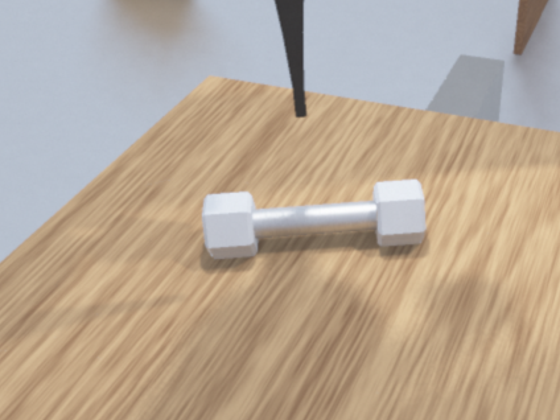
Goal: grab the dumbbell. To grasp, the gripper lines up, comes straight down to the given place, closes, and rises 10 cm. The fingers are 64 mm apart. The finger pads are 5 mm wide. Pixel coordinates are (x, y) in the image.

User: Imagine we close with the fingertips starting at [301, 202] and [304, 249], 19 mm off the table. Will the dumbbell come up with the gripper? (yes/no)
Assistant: yes
